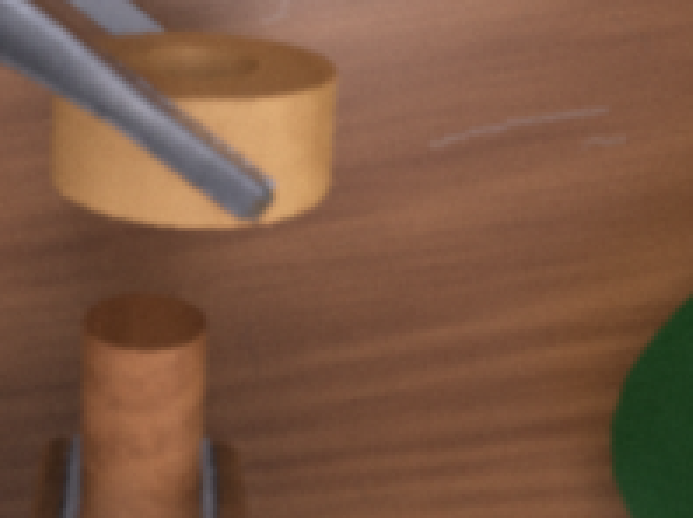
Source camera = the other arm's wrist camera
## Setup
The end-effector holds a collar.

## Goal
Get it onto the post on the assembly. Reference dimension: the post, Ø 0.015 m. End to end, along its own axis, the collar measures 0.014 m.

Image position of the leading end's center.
(189, 175)
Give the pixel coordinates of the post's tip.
(144, 320)
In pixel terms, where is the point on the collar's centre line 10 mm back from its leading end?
(192, 96)
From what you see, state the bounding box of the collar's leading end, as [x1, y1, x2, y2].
[51, 133, 329, 228]
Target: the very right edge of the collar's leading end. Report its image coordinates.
(328, 180)
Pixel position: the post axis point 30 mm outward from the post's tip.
(151, 79)
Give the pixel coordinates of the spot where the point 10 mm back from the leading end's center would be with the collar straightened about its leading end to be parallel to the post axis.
(192, 96)
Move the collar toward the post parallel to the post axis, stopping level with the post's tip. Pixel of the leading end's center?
(185, 300)
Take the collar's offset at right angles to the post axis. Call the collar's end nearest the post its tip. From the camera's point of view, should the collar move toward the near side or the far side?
Toward the near side.
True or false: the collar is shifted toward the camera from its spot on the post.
False
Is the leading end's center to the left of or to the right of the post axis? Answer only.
right
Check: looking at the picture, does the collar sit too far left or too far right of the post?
Too far right
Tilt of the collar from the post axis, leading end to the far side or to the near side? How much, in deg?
0 deg
